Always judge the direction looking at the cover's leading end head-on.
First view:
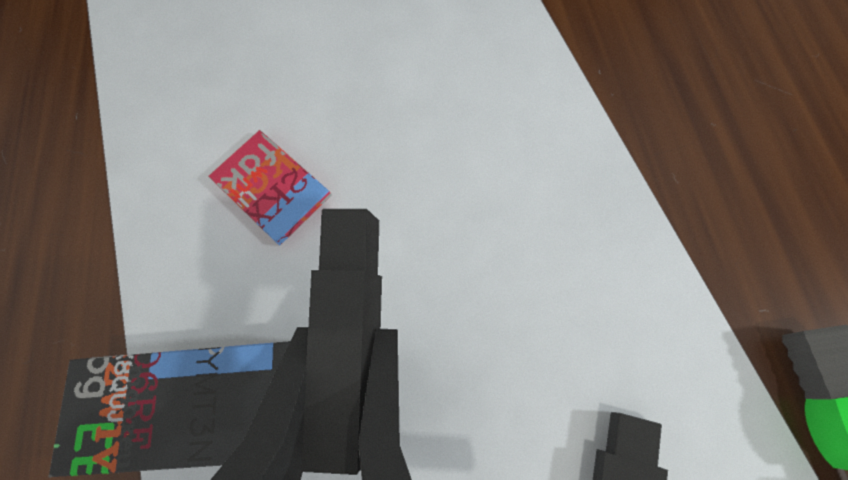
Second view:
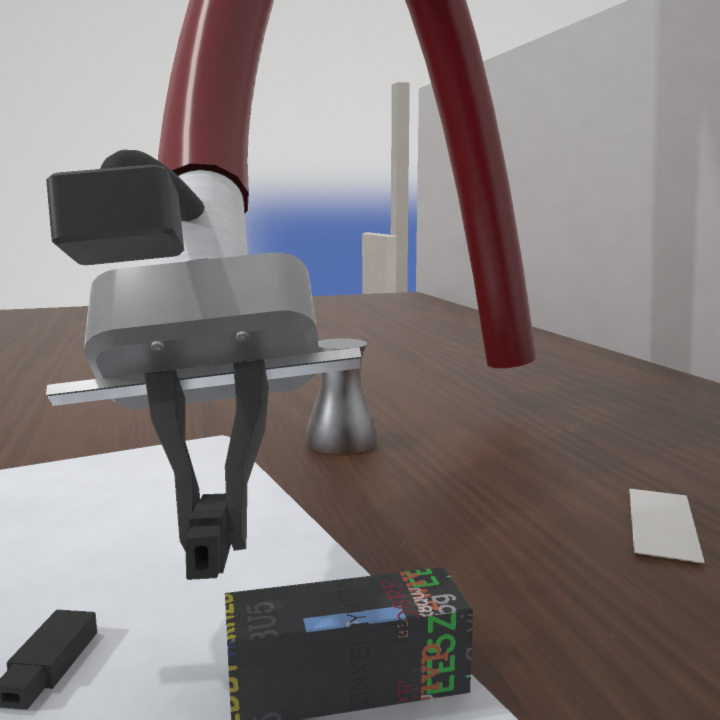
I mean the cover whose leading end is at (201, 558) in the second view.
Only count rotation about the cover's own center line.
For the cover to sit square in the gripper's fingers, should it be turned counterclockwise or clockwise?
Counterclockwise
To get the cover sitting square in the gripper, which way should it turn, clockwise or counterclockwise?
Counterclockwise
